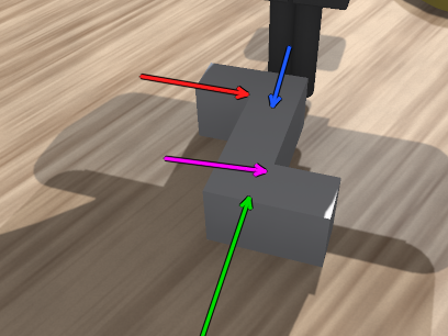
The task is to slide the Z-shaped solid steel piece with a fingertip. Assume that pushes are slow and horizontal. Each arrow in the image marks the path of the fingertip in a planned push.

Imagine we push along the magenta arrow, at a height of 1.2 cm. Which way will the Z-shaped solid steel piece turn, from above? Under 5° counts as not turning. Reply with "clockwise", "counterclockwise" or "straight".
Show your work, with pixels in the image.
The push goes from [165, 158] to [264, 171].
In the image, it goes mostly right.
The center of mass is at [260, 153].
The push's line passes below the center of mass.
Pushing right, below the center of mass, turns it counterclockwise.
Answer: counterclockwise
